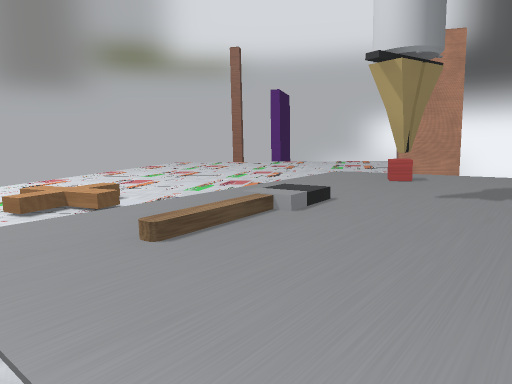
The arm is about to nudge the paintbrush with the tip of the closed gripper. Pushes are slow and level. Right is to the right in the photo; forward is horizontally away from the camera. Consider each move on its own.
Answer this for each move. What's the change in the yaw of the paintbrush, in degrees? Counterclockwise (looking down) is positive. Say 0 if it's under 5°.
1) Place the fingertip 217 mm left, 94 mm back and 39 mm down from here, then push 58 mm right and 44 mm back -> 24
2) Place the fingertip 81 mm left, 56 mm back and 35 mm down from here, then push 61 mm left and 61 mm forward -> 31
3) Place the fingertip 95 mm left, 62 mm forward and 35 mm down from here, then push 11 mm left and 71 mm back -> -8
